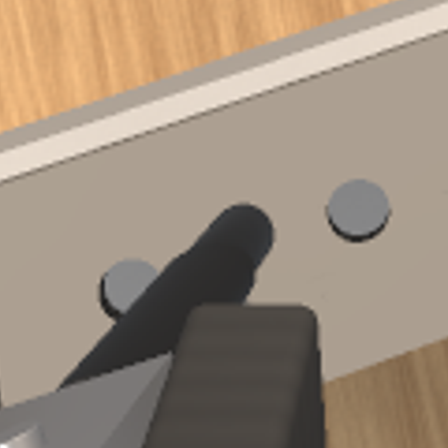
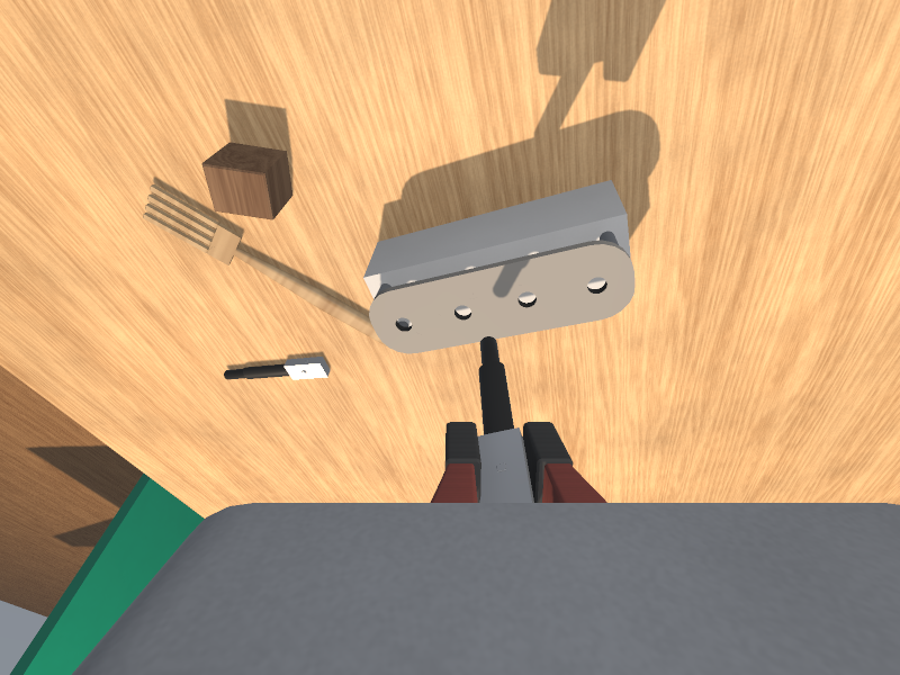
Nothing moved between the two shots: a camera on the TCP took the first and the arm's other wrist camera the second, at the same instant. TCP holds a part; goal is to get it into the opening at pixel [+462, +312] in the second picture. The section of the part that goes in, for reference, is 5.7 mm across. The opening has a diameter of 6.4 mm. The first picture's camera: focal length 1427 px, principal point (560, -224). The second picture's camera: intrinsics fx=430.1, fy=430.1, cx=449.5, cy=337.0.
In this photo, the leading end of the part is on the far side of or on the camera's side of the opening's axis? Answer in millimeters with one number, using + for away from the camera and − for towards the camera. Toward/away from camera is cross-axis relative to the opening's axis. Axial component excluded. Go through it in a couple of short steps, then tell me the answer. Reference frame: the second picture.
The second picture: leading end at (488, 342), opening at (462, 312)
The first picture: leading end at (243, 234), opening at (358, 210)
Let g be the gap along the axis, d the offset away from the second picture's camera, and s the offset to the right in the second picture
s ≈ 10.2 mm
In the second picture it looks 8.6 mm out along the axis: 0.56 g + 0.82 d - 0.05 s = 8.6
In the first picture it looks 2.6 mm out along the axis: 0.24 g - 0.97 d + 0.02 s = 2.6
Solving: g = 14.6 mm, d = 1.1 mm
Final answer: 1.1

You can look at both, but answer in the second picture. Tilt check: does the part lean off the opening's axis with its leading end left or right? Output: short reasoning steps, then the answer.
Leading end at (488, 342)
50 mm back along its center line: (503, 465)
If it were straight, that would be at (478, 466)
The difference has a component of 23.9 px right
At about 4.09 px/mm, that's 23.9 / 4.09 = 5.8 mm
Its tail end leans asin(5.8 / 50) = 7° that way, so its leading end points left
Final answer: left

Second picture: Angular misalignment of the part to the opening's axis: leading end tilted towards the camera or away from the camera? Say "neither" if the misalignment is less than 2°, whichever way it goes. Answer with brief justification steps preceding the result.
If it were straight, the part would be seen about 38° from end-on
It's seen about 37° from end-on
Its tail end leans 38 - 37 = 1° towards the camera, so its leading end points away from the camera
Final answer: neither
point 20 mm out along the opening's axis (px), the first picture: (353, 267)
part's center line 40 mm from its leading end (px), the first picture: (103, 413)
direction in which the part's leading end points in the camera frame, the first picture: [0.00, 0.04, 1.00]
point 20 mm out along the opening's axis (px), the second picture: (457, 346)
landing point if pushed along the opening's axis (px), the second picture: (490, 318)
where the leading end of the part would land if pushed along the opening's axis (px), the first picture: (258, 196)

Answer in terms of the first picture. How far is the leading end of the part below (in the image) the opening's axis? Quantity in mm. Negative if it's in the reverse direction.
-1.7

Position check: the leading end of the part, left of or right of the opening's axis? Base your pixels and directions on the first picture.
left

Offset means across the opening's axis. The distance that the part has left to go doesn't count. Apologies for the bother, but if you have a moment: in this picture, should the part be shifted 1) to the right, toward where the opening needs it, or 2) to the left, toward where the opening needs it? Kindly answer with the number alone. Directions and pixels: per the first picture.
1
